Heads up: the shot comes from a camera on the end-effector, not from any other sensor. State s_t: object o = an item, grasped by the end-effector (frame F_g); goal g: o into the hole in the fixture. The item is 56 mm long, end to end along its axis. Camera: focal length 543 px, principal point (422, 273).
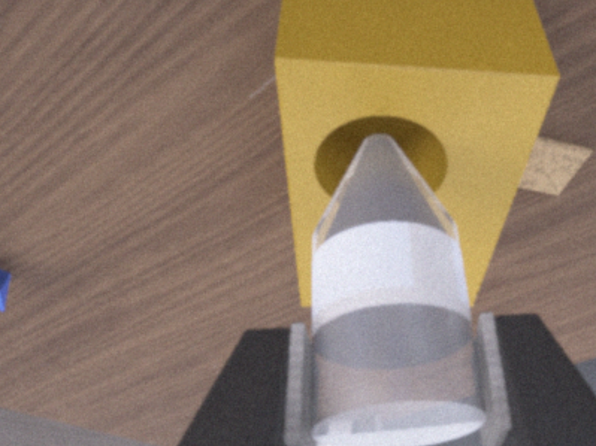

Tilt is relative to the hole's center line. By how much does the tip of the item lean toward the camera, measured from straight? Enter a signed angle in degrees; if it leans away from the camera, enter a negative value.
4°
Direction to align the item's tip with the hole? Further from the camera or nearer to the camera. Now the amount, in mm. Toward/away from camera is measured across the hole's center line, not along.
further, 8.2 mm
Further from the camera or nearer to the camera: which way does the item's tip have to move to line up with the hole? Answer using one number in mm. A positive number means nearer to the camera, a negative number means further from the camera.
-8.2
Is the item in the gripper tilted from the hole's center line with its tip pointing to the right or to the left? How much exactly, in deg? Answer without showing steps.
left, 1 degree
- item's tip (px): (378, 145)
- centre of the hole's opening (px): (381, 169)
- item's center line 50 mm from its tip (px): (397, 387)
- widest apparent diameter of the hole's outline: 134 px
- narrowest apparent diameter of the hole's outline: 97 px
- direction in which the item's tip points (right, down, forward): [-0.10, -0.86, 0.50]
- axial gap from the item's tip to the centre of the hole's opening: 1.8 mm
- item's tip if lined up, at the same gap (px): (381, 175)
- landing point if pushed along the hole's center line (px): (378, 139)
